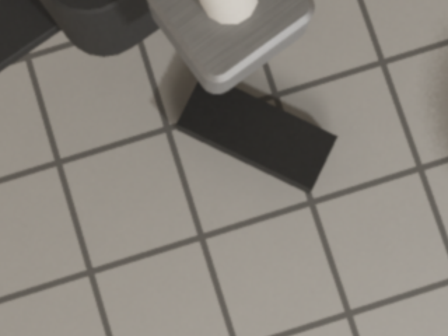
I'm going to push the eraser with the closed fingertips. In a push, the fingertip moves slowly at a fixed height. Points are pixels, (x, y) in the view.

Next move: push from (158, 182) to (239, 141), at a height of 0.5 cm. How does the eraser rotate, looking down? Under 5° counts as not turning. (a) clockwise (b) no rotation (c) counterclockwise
a
